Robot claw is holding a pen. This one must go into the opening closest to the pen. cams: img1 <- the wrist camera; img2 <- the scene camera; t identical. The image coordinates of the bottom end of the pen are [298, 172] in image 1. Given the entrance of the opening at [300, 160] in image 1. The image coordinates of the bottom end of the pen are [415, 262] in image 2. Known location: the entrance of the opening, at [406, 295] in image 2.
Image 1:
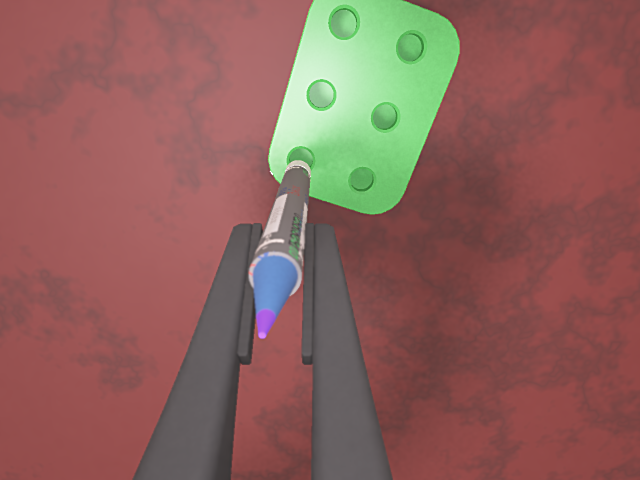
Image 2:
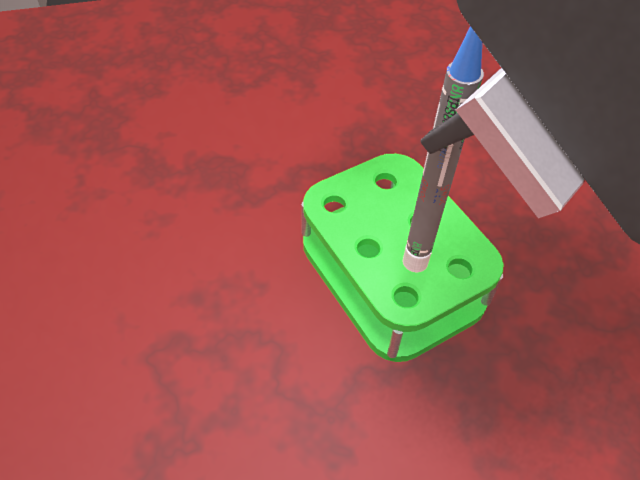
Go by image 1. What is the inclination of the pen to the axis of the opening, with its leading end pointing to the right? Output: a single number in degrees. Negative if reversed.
0
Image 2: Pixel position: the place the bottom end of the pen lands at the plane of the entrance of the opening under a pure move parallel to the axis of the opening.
[406, 295]
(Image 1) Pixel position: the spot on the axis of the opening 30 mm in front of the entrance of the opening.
[297, 173]
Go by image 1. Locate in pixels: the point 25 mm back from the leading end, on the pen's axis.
[295, 186]
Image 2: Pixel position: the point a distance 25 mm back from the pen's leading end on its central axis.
[424, 227]
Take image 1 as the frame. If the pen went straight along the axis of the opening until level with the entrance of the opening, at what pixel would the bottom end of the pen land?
[300, 161]
